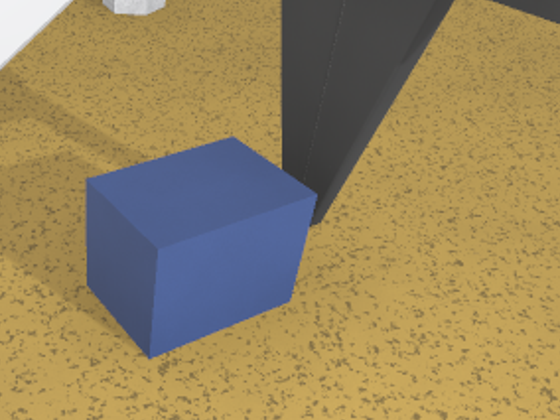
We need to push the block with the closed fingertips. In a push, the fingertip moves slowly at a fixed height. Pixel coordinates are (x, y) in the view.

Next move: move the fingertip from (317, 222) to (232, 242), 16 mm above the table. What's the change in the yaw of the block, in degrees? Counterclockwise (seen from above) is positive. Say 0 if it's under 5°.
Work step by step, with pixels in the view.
In the view, it goes mostly left.
The center of mass is at (192, 243). Projected to the push's height, it's at (191, 251).
The push's line passes through the center of mass.
Pushing left, through the center of mass, slides it with almost no turn.
Answer: 0
